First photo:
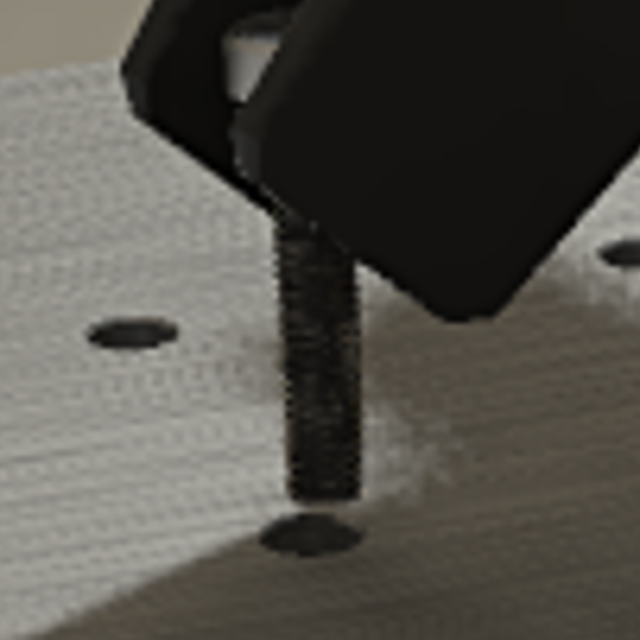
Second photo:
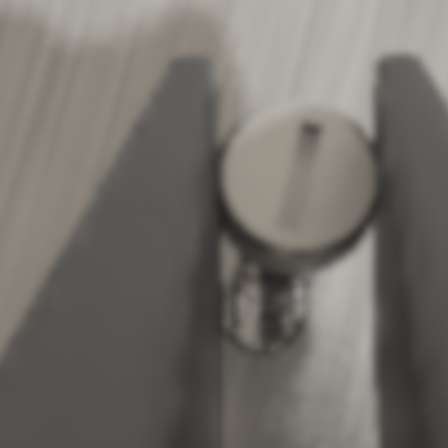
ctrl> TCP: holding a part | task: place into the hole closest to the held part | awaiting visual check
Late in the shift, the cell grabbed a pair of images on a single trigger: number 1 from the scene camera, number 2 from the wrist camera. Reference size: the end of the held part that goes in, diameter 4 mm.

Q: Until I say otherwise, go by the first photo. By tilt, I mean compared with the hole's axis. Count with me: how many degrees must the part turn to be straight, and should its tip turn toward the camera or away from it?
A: 3.2 degrees, away from the camera.
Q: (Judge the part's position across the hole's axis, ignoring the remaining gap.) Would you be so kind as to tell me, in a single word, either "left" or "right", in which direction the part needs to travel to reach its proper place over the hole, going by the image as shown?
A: left
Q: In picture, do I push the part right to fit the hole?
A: No
